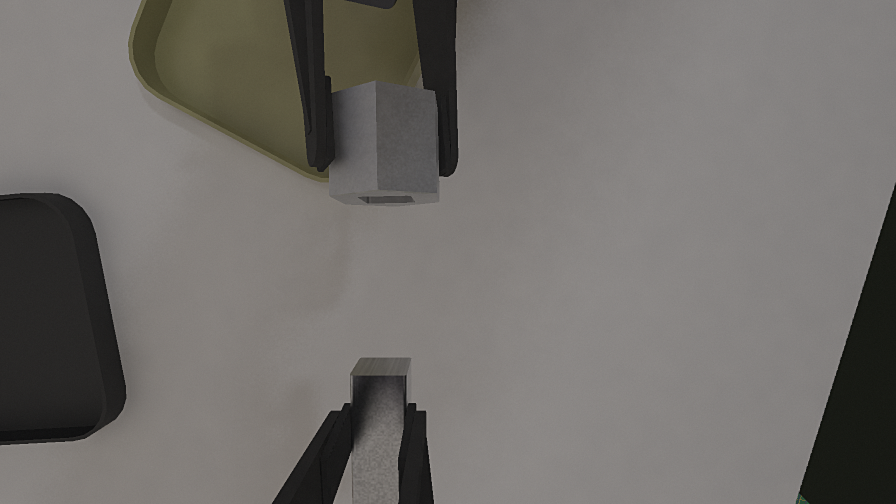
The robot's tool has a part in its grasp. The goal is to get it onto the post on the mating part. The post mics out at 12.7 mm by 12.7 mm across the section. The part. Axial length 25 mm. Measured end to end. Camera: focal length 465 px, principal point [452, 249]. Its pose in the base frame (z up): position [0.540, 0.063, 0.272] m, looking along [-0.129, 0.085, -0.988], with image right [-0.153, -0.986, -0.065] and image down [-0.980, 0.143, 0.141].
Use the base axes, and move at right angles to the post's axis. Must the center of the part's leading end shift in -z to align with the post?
no
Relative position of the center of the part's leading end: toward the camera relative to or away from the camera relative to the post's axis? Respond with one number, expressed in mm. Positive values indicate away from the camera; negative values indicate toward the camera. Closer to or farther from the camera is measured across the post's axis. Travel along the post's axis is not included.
14.0
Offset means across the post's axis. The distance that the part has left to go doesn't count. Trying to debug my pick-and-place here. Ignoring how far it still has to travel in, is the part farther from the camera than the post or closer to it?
Farther
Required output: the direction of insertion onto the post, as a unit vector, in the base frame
[-0.99, 0.15, 0.05]
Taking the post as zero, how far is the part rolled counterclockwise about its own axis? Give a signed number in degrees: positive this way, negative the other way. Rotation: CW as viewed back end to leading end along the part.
-0.9
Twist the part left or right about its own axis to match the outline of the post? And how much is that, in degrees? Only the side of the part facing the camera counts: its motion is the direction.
right, 0.9°
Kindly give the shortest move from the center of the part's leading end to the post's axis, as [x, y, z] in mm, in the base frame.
[0.6, -1.2, 14.1]
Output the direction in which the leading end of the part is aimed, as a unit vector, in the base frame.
[-0.98, 0.12, 0.17]
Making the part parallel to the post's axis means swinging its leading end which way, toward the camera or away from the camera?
away
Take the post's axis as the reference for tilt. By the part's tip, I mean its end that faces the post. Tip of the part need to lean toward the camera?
No
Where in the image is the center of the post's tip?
[382, 365]
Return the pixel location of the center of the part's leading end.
[387, 199]
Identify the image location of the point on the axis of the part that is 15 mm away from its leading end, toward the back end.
[386, 141]
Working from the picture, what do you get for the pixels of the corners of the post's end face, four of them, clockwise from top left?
[360, 357], [411, 357], [406, 375], [348, 375]
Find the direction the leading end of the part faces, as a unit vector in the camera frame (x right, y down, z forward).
[0.02, 1.00, -0.03]
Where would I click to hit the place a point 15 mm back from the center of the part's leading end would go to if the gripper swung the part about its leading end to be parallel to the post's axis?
[387, 140]
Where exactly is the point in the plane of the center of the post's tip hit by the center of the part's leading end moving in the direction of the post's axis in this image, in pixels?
[389, 347]
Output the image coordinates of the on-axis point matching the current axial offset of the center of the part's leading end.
[379, 198]
